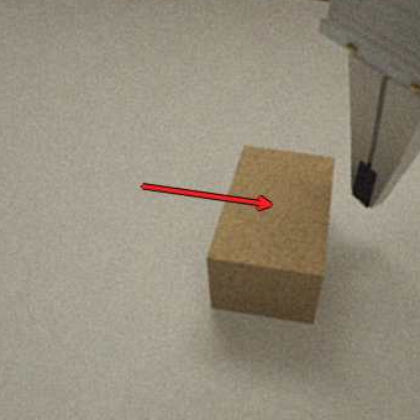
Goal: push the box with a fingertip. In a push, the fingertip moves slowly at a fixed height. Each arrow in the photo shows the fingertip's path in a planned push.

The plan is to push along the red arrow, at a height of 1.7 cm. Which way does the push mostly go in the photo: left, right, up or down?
right

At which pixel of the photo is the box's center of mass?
(276, 228)

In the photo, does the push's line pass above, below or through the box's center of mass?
Above it

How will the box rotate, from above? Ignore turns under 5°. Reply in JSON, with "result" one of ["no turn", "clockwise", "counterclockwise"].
{"result": "clockwise"}
